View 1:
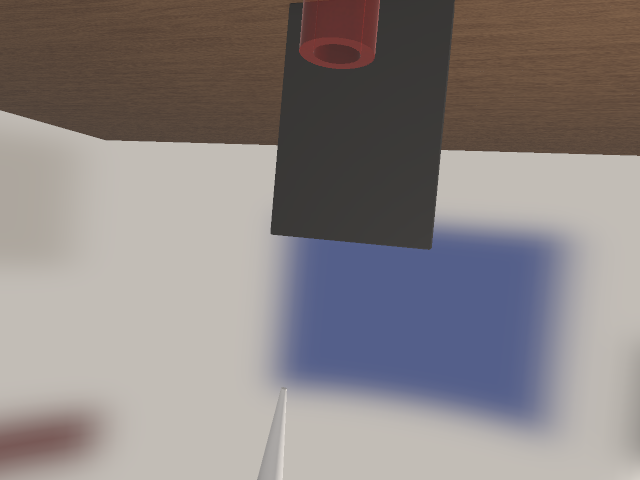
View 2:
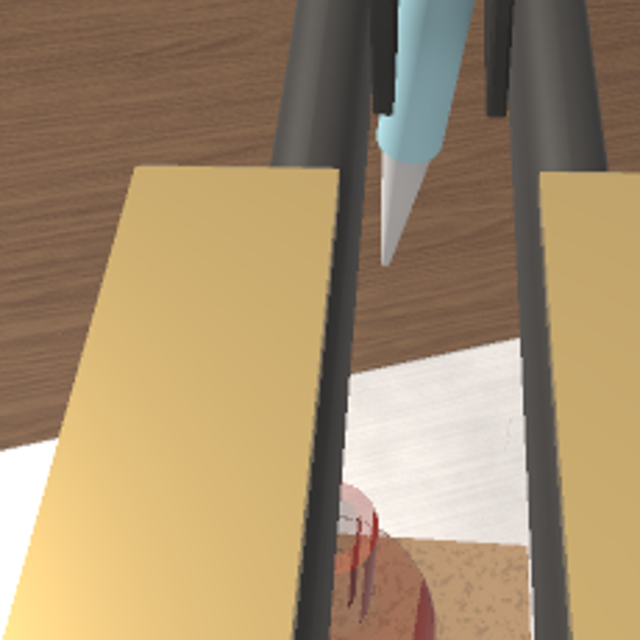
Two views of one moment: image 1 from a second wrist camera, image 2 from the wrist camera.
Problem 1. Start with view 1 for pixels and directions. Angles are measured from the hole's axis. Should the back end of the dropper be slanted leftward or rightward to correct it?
It should be slanted rightward.
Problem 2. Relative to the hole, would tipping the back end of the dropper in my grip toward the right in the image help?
Yes
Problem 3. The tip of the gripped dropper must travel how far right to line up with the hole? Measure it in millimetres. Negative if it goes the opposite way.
6
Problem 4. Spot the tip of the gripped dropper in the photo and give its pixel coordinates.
[283, 388]
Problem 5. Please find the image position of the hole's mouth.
[336, 54]
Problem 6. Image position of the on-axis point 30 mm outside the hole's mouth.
[326, 175]
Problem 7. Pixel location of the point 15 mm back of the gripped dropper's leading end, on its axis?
[275, 446]
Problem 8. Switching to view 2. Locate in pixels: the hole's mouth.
[331, 526]
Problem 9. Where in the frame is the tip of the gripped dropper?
[385, 261]
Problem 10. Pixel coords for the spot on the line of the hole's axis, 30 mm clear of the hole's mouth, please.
[335, 446]
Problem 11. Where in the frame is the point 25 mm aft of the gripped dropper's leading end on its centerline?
[406, 155]
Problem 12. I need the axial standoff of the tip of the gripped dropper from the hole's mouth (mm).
84
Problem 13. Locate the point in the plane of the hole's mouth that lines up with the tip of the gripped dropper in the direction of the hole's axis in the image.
[361, 528]
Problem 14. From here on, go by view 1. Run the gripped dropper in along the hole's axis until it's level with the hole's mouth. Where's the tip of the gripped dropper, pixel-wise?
[312, 52]
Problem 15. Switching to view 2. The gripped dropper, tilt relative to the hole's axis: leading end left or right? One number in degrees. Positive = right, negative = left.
-4
